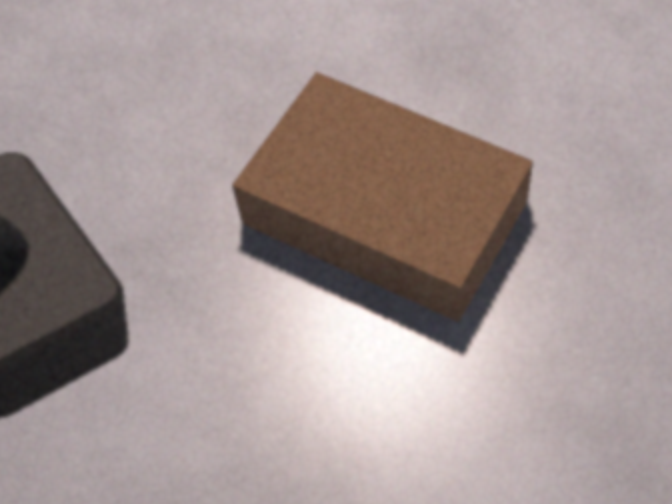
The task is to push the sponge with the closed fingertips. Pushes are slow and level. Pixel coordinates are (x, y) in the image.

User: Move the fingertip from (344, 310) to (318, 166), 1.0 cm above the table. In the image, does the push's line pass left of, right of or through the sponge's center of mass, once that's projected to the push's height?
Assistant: Left of it

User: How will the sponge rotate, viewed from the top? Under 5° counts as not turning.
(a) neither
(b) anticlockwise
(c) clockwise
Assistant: c
